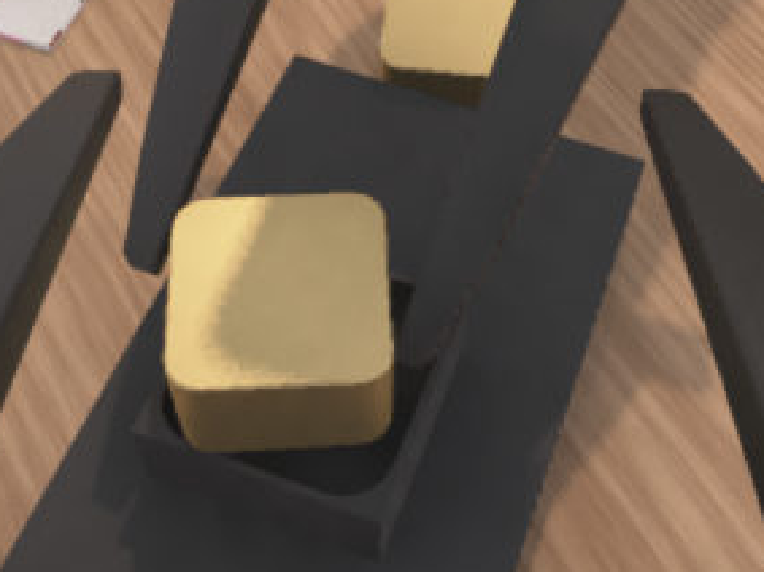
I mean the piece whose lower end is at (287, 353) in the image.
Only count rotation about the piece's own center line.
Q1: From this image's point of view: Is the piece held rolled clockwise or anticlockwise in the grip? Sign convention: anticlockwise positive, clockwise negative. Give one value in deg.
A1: 24

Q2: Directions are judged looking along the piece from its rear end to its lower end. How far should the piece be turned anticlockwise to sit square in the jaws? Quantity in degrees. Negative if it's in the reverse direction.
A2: -24

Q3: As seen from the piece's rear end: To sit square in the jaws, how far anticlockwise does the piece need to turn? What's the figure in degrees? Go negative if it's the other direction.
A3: -24

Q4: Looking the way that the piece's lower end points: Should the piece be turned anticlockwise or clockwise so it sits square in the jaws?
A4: Clockwise
